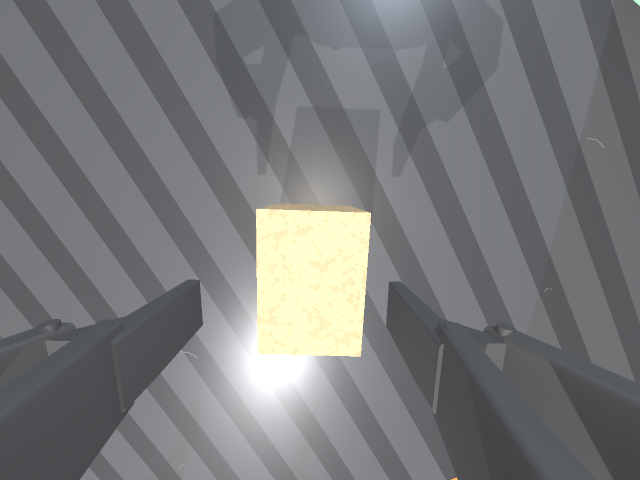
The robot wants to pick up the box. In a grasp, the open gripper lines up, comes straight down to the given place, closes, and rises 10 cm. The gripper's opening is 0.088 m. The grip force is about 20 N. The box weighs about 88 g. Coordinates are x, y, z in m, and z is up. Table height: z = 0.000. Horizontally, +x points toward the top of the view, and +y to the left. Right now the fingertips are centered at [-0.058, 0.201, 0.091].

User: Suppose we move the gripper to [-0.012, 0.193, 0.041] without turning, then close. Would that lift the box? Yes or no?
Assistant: Yes

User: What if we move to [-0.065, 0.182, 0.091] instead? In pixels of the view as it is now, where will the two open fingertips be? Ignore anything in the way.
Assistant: [244, 315] and [427, 317]

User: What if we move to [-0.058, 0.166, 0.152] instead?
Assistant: [236, 413] and [608, 414]

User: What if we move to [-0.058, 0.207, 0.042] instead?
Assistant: [227, 271] and [359, 272]

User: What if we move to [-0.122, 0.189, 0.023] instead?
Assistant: [264, 342] and [375, 343]

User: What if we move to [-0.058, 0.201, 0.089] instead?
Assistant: [203, 300] and [386, 302]

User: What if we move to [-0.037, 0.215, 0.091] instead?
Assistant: [168, 260] and [360, 262]

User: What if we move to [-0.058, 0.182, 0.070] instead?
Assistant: [253, 286] and [411, 287]

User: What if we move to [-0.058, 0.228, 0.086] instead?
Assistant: [153, 299] and [331, 300]
